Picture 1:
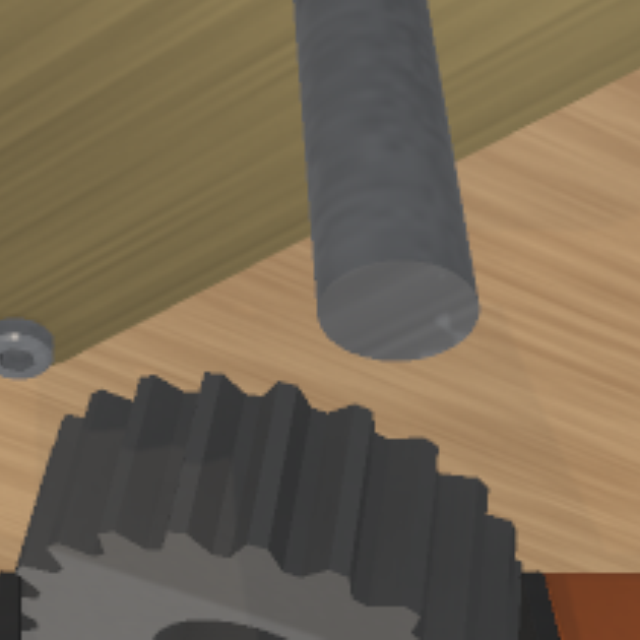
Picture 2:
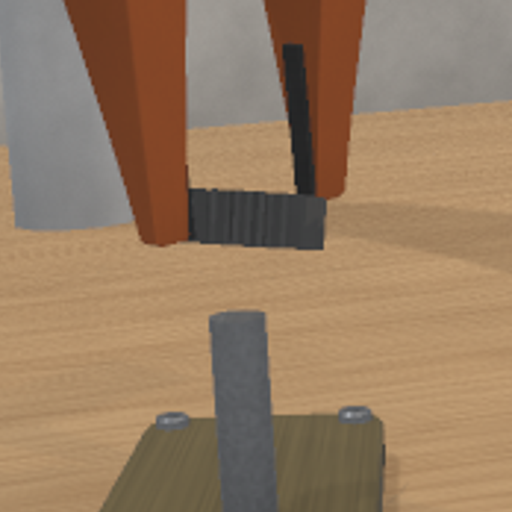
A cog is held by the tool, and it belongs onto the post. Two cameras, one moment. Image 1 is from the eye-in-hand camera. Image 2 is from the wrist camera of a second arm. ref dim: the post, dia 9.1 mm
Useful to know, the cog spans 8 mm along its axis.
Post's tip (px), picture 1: (398, 312)
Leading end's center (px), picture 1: (278, 516)
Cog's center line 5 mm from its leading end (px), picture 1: (261, 608)
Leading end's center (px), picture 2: (245, 245)
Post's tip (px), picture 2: (237, 316)
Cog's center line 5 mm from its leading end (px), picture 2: (247, 215)
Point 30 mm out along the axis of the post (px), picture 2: (224, 127)
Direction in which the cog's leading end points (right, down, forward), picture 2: [-0.06, 1.00, 0.00]
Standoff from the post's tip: 9.8 mm
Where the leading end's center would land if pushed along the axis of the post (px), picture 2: (249, 304)
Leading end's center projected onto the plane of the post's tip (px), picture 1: (270, 356)
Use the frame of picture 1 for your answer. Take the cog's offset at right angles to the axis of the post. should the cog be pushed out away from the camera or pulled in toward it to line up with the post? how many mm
pulled in toward the camera, 3.7 mm
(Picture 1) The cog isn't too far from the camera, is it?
Yes, it is.
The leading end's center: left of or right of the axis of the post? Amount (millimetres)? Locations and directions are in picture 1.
Left, 7.5 mm
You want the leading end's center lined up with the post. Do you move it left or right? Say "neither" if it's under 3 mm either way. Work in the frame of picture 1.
Right
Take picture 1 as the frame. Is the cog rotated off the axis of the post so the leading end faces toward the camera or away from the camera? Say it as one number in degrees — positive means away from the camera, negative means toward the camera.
-1
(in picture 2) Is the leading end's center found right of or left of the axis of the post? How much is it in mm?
Right, 2.1 mm
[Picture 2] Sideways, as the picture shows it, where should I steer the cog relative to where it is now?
Further left
